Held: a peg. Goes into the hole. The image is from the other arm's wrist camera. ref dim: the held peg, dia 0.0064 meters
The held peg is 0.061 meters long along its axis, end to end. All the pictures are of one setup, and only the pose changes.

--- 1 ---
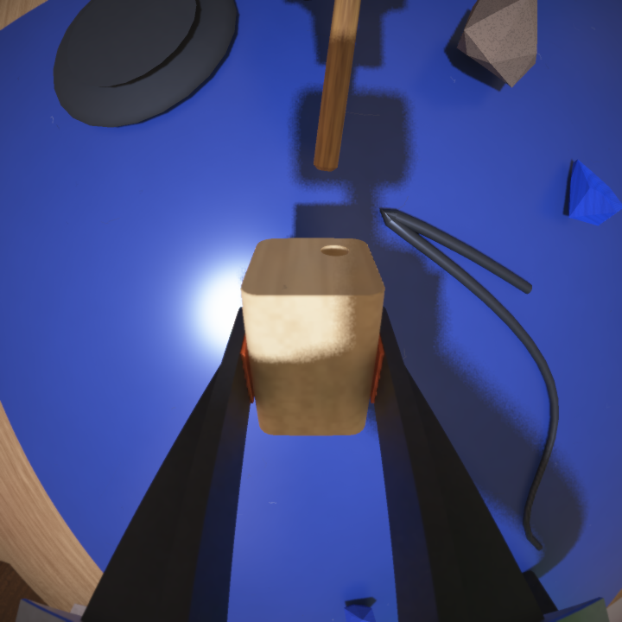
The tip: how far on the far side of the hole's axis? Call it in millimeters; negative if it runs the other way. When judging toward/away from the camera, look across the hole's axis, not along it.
12.2

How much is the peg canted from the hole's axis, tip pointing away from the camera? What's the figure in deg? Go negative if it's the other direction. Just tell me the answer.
1

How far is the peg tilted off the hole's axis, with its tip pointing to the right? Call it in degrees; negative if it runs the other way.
-7
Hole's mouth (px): [335, 250]

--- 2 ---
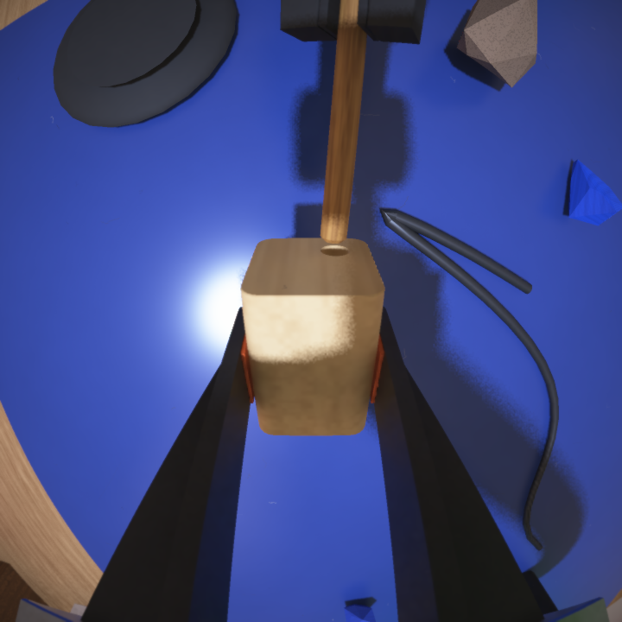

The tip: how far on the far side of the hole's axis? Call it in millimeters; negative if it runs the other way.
-1.5

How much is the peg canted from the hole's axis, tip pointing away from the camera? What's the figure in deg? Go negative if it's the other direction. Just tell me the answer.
-2

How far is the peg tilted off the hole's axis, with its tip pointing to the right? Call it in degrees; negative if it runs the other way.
-4
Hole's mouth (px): [335, 250]

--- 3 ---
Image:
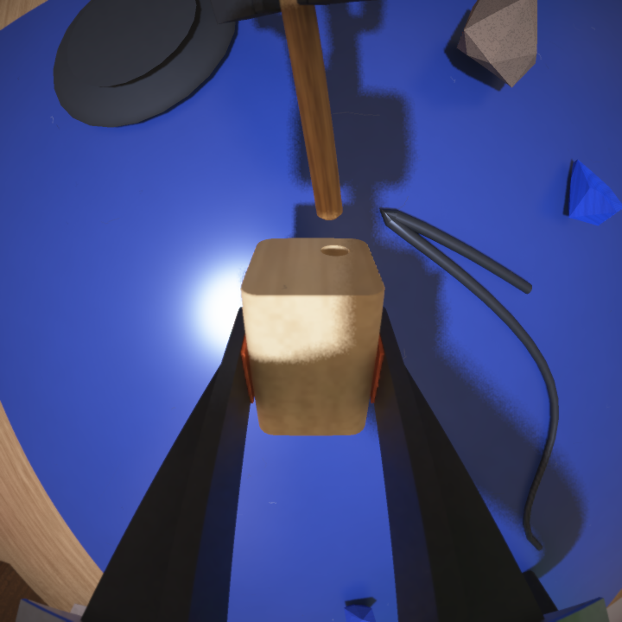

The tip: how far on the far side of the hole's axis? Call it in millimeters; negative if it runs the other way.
2.5

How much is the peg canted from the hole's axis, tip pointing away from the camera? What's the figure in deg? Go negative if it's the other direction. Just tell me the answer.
16

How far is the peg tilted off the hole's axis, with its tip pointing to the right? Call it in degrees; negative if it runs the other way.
7
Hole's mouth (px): [335, 250]

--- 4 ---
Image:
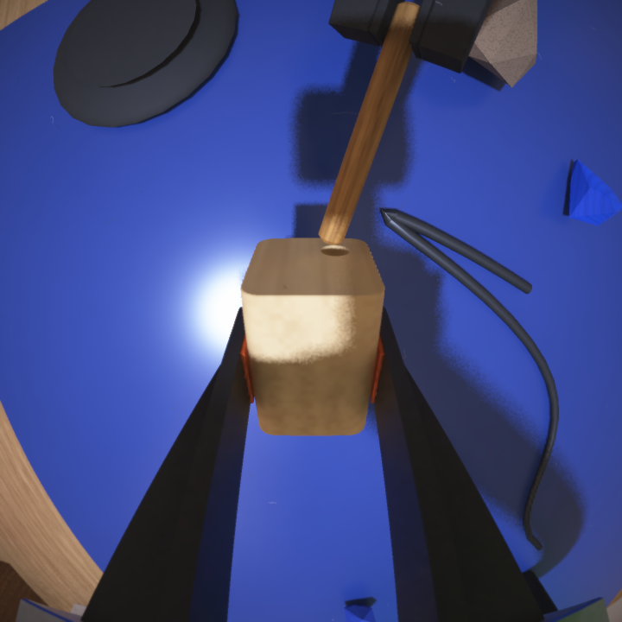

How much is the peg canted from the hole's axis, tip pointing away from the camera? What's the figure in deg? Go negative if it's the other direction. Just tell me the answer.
1

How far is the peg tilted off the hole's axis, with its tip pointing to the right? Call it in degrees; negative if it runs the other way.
-17
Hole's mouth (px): [335, 250]

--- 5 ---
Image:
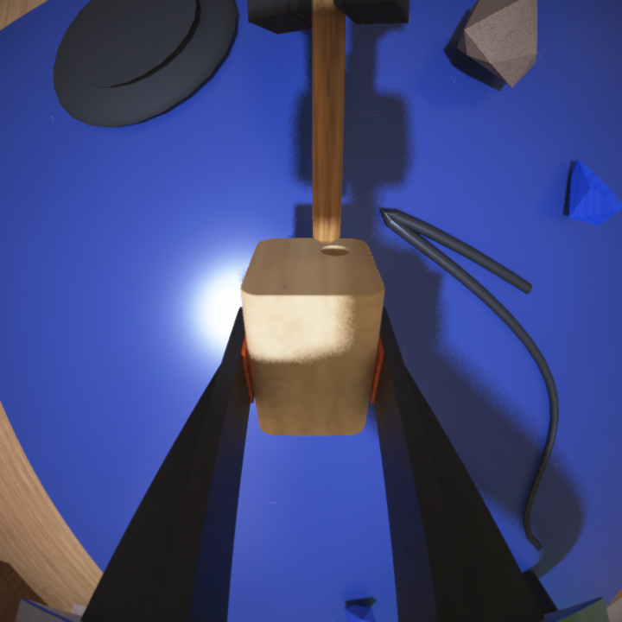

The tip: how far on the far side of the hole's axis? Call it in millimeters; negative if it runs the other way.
-4.0

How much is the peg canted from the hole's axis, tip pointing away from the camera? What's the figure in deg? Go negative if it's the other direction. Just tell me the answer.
6

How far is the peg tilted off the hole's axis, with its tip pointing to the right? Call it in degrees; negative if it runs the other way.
0
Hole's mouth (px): [335, 250]

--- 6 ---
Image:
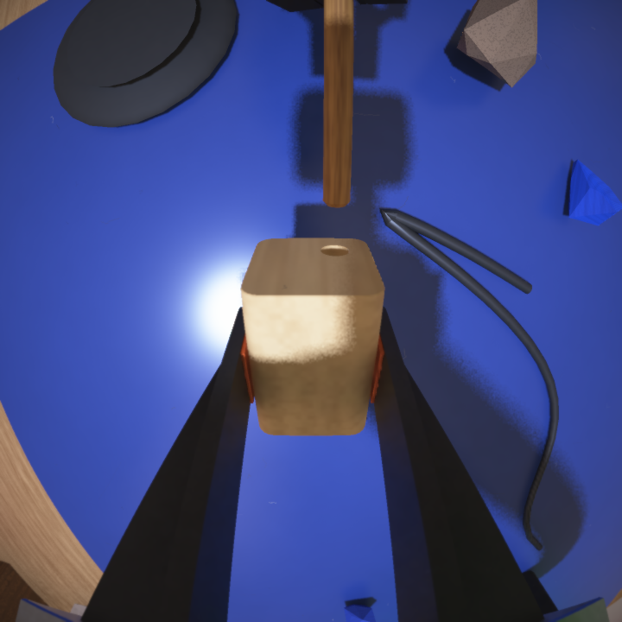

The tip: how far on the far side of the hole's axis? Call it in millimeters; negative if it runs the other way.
0.0

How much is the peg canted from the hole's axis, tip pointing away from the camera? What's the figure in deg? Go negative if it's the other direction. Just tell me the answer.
0

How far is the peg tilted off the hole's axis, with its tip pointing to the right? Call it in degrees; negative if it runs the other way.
0
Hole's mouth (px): [335, 250]
